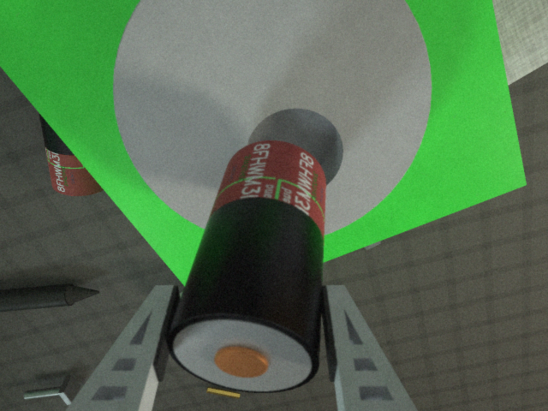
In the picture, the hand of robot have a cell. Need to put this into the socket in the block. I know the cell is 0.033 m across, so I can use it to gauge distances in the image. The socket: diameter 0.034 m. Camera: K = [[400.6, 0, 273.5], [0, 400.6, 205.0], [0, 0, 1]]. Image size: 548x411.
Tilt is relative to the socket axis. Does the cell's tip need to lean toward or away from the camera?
It needs to lean away from the camera.
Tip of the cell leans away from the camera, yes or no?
No
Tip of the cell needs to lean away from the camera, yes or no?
Yes
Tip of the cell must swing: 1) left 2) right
1
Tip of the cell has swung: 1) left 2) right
2
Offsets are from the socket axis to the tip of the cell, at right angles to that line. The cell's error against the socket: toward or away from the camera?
Away
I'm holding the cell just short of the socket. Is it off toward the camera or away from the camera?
It's off away from the camera.
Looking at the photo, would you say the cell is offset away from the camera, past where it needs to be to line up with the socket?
Yes
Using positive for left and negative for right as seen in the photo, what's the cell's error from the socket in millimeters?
+7.2 mm
